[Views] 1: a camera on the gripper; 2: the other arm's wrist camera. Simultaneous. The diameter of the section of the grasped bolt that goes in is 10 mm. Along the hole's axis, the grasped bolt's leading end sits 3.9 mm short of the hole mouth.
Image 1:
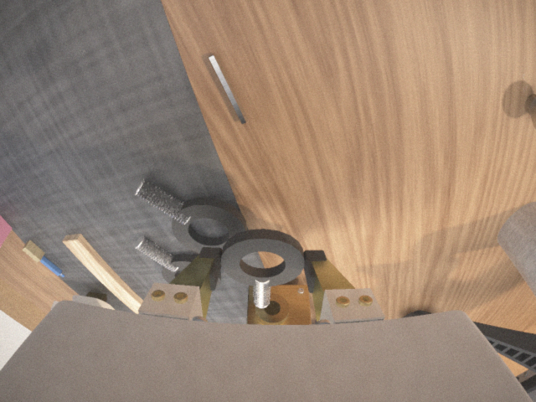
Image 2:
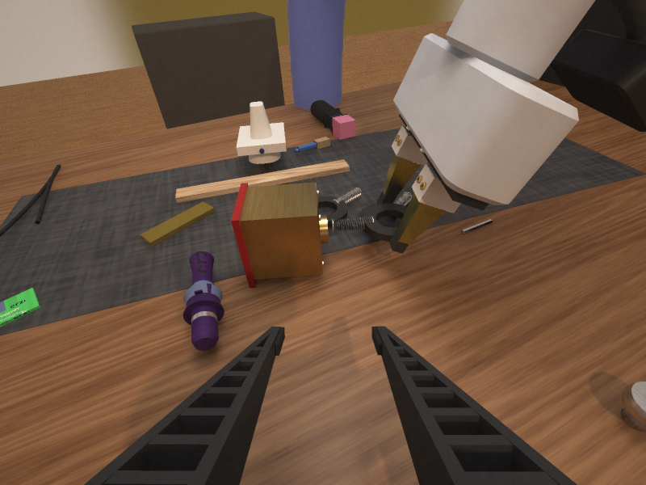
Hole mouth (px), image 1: (272, 307)
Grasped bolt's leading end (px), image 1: (261, 301)
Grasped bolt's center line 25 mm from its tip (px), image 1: (262, 280)
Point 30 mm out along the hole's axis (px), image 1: (274, 283)
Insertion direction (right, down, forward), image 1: [-0.03, 0.74, 0.67]
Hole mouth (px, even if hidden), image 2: (327, 228)
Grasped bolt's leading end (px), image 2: (332, 225)
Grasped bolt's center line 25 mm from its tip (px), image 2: (365, 223)
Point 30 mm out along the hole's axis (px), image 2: (368, 225)
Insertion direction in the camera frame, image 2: [-1.00, 0.07, -0.01]
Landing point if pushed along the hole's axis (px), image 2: (327, 226)
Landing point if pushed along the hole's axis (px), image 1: (261, 304)
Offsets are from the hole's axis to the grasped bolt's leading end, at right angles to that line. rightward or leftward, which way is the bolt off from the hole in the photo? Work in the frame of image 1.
leftward
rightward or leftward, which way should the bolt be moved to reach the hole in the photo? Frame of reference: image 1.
rightward
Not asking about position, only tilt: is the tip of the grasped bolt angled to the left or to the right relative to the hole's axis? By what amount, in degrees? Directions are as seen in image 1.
0°
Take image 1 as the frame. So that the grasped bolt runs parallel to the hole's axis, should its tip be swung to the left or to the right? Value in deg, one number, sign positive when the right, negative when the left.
0
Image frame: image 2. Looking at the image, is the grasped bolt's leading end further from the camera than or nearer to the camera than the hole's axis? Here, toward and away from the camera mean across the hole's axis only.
Further
